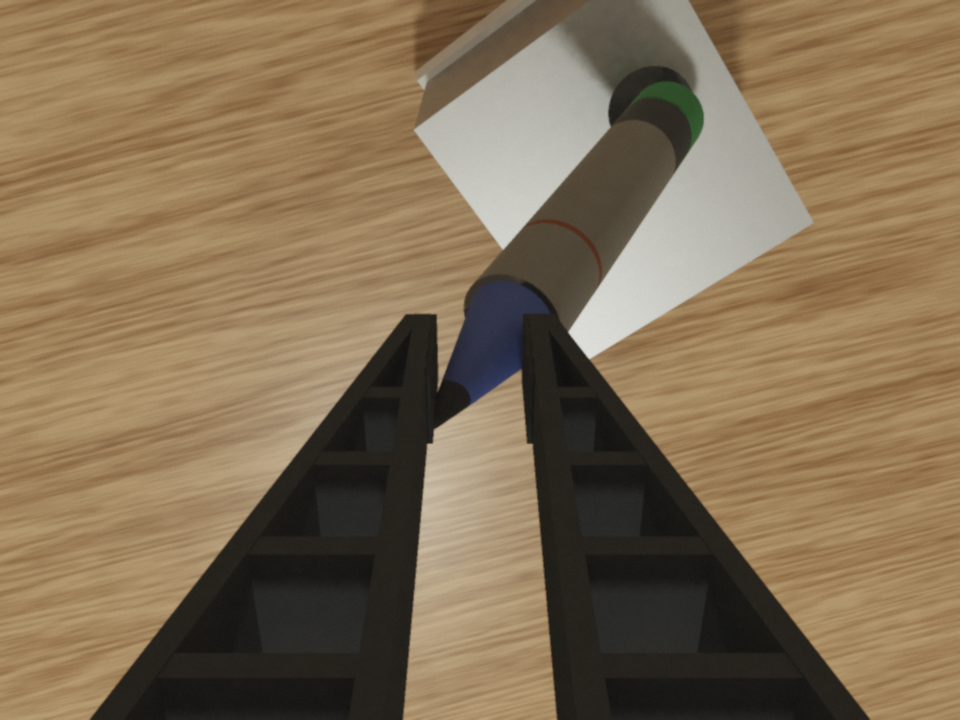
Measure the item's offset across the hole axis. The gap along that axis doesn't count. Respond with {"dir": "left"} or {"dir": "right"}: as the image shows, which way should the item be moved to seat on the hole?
{"dir": "left"}
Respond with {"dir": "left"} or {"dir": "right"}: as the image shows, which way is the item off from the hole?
{"dir": "right"}
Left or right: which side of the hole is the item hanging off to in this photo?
right
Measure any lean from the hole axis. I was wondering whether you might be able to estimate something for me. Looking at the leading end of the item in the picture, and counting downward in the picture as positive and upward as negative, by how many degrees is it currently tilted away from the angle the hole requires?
-8.6°
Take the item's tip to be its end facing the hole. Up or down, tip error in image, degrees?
Up 8.6°
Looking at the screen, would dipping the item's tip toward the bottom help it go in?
Yes
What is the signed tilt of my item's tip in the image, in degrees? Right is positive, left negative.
25.1°
